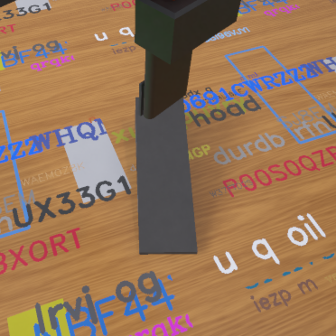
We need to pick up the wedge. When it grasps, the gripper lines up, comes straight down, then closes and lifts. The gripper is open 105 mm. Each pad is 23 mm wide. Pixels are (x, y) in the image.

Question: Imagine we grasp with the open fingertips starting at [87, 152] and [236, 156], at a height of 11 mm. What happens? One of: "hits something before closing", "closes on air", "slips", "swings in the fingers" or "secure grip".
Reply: secure grip
